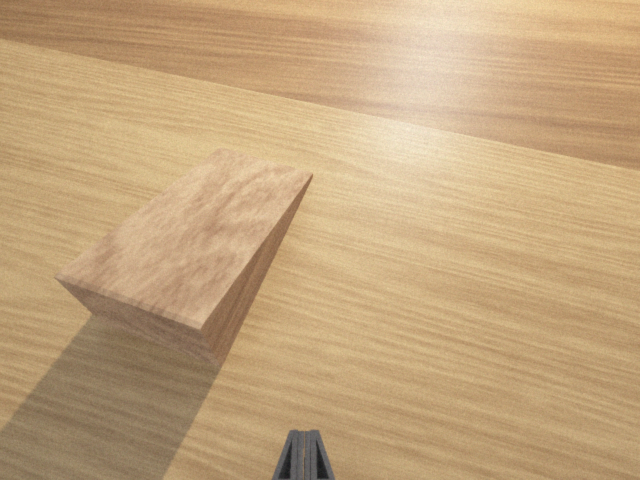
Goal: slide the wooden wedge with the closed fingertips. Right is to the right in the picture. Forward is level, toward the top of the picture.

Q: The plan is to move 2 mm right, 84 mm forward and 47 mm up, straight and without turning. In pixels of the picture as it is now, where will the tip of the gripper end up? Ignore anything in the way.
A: (316, 150)

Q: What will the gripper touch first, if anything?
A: Nothing
